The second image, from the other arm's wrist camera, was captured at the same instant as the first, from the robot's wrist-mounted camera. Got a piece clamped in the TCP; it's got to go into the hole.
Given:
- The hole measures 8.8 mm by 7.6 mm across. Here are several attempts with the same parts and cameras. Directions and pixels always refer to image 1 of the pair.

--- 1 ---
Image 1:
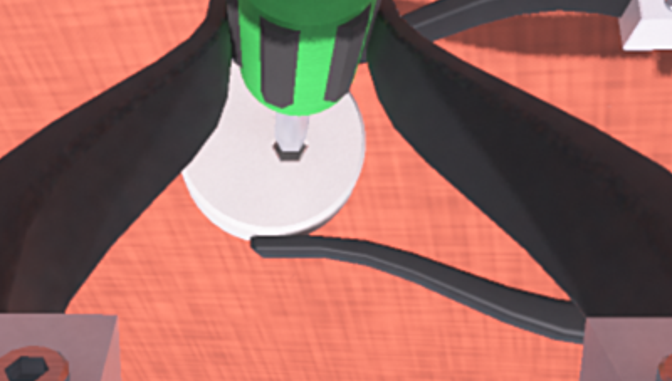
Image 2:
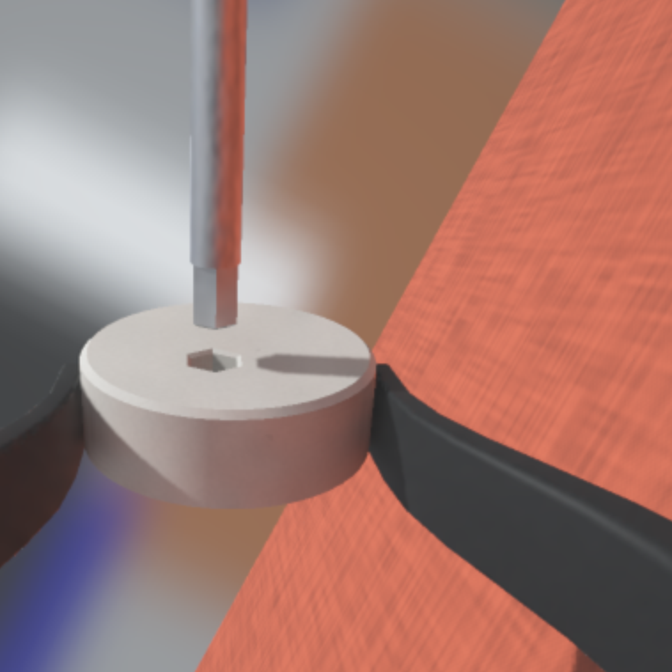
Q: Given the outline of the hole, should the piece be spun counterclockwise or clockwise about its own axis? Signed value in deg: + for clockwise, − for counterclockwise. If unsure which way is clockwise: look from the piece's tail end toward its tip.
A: 0
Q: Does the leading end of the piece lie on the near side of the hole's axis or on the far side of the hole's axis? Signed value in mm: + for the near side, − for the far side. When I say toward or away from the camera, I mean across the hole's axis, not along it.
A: 0
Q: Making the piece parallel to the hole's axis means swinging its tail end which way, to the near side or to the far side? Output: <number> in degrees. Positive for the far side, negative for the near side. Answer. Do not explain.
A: 0
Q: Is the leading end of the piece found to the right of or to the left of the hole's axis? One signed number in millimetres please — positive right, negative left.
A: 0
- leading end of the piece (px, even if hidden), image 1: (290, 138)

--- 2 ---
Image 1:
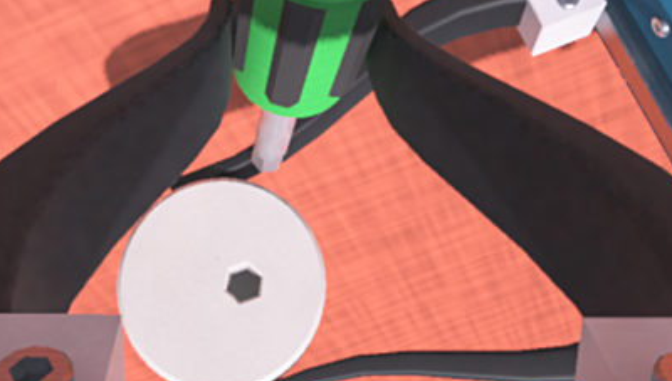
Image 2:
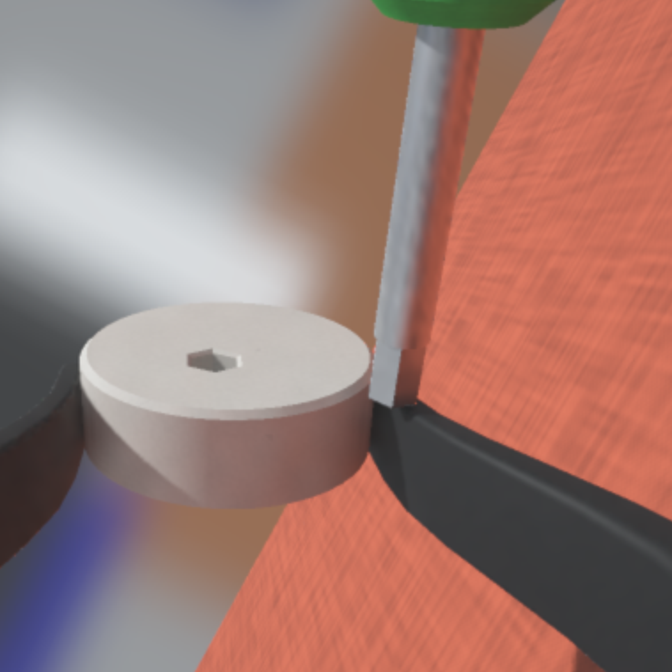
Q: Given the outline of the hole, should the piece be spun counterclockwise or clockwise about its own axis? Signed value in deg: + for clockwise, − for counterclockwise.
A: -13
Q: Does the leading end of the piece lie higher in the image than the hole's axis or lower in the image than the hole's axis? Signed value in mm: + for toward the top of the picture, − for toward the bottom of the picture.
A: +29
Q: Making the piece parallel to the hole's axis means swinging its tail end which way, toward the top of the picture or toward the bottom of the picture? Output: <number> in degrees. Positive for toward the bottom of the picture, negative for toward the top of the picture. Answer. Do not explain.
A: +3
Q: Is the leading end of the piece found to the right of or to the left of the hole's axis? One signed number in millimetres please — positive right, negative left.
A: +6
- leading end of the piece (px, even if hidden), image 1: (266, 159)

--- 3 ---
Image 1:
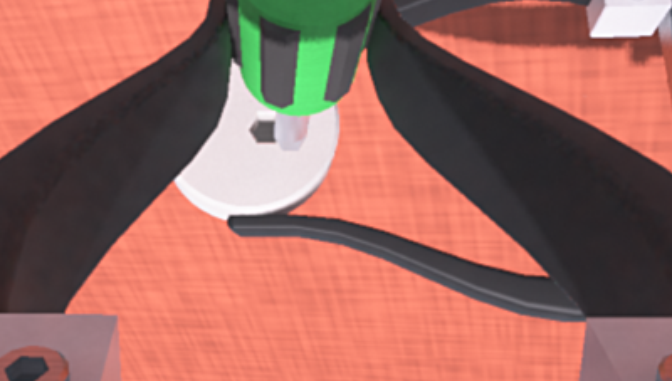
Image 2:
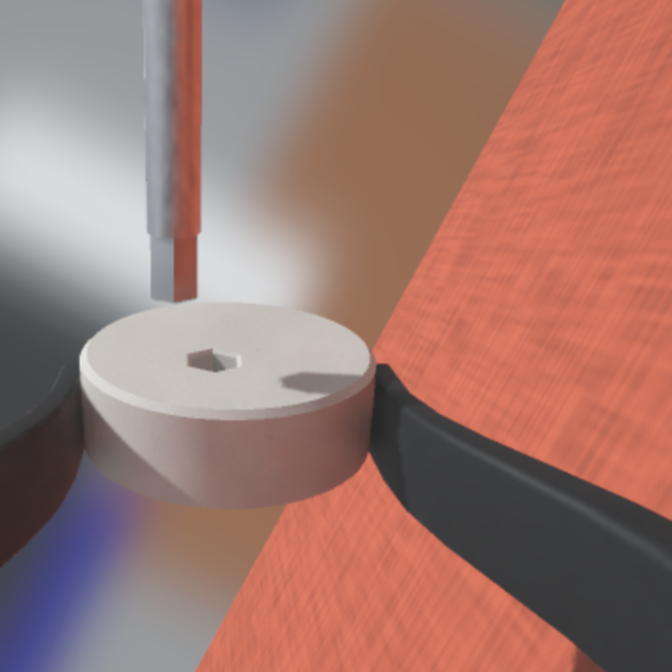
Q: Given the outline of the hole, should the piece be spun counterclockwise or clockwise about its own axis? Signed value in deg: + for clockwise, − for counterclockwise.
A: 0
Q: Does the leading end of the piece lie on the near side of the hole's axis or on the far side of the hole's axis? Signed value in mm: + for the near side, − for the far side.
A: +6
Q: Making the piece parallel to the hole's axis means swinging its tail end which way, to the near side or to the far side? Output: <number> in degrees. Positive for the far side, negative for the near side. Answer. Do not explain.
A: 0
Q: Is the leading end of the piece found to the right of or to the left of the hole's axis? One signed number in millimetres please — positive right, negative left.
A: +6
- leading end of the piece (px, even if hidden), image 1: (290, 138)

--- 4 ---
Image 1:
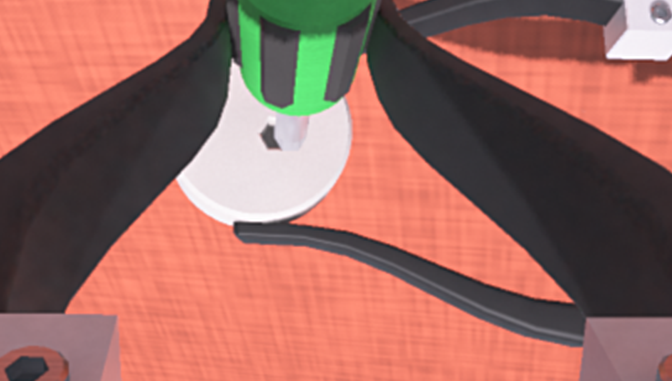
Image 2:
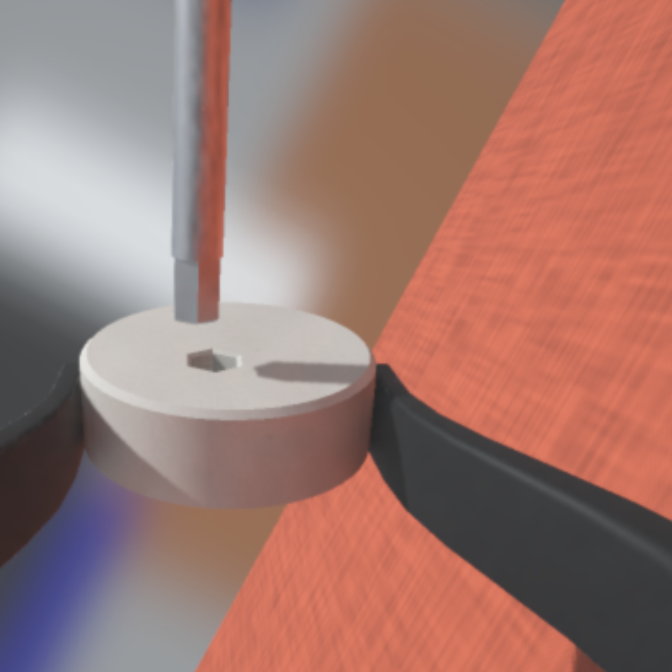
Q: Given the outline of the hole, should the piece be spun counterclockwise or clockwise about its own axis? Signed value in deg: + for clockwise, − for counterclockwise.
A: +2
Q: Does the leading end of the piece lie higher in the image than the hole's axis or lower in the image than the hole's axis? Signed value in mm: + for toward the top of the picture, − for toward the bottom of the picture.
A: -3
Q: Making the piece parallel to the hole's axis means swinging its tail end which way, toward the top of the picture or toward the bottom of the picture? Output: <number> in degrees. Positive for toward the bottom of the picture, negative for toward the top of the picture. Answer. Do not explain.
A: +1
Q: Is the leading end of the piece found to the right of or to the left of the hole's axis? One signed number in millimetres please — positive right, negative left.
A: +3
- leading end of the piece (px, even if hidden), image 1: (290, 138)

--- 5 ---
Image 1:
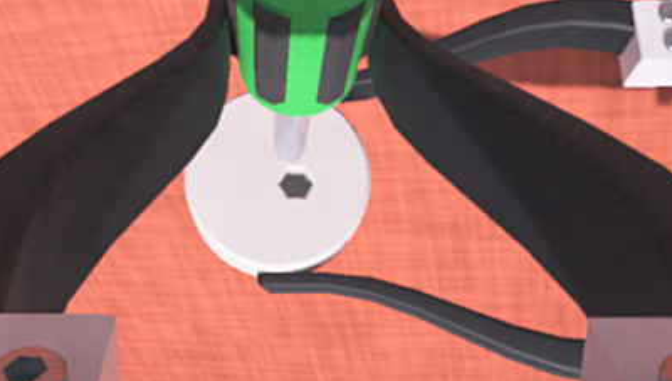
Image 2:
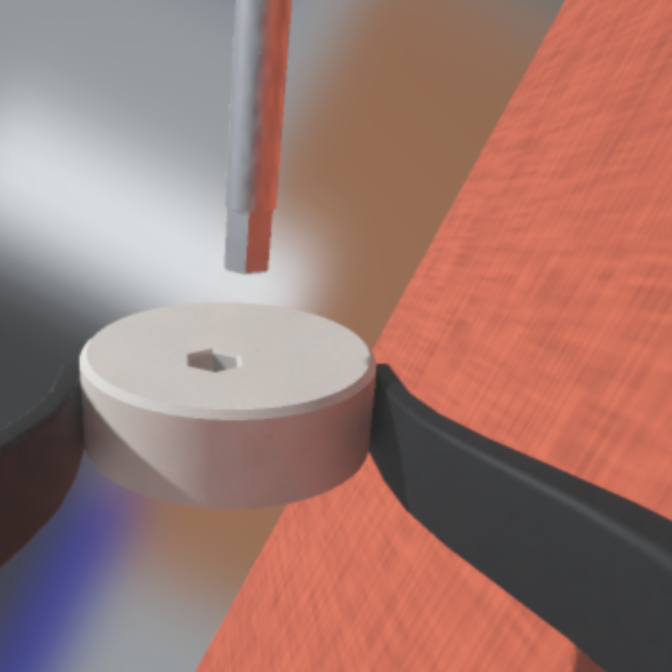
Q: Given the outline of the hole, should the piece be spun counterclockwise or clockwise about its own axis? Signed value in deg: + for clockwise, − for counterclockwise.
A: -7
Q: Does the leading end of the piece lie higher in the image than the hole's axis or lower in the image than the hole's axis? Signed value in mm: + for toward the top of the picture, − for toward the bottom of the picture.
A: +5
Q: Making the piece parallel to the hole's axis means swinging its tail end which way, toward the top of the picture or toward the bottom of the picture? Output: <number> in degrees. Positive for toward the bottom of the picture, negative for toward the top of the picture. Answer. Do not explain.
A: +2
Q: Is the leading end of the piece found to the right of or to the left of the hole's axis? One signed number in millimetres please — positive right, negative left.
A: -2
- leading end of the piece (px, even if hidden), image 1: (289, 148)
